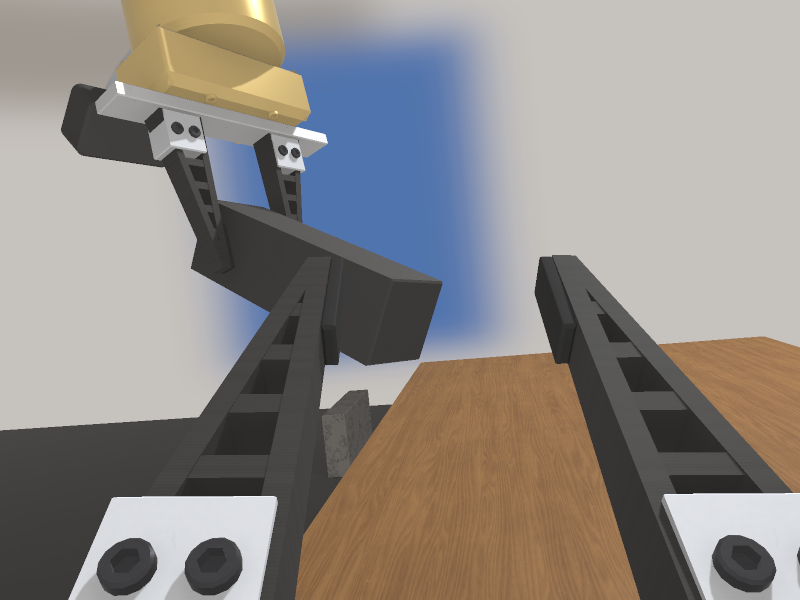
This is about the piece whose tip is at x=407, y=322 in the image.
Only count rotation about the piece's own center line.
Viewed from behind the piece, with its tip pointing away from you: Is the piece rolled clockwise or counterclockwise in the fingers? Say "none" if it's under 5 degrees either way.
none
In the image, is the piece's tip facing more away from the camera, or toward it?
Toward
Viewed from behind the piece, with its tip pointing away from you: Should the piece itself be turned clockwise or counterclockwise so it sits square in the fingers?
Clockwise
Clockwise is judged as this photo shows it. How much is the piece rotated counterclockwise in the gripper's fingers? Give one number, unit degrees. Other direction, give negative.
-2
